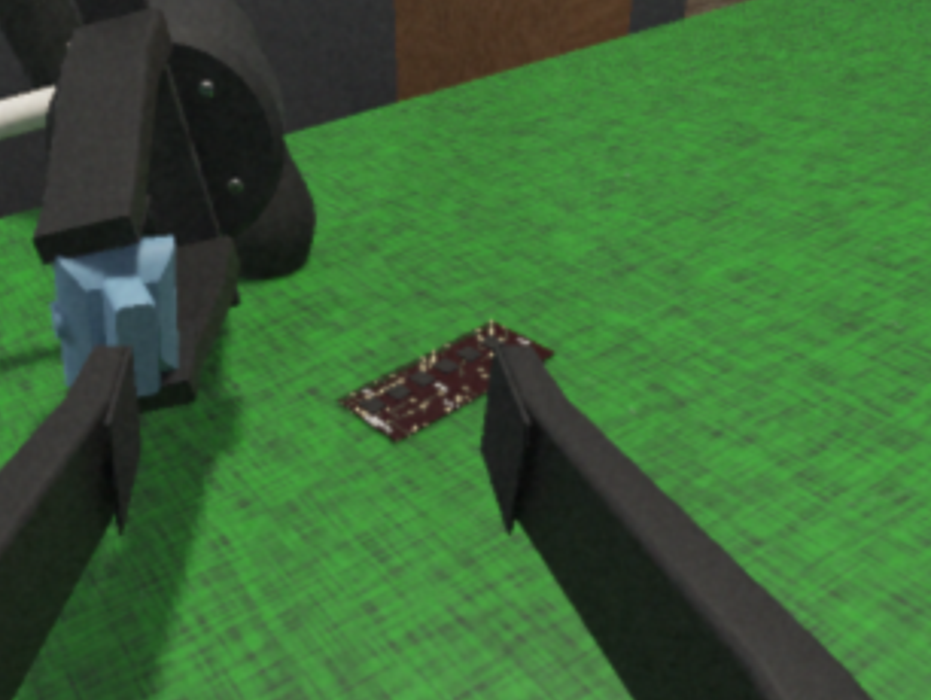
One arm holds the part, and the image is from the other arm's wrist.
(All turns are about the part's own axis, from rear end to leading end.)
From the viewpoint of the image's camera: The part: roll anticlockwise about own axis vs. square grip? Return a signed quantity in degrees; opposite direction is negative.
-16
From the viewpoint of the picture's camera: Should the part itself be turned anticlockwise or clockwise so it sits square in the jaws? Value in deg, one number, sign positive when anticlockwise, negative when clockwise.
16
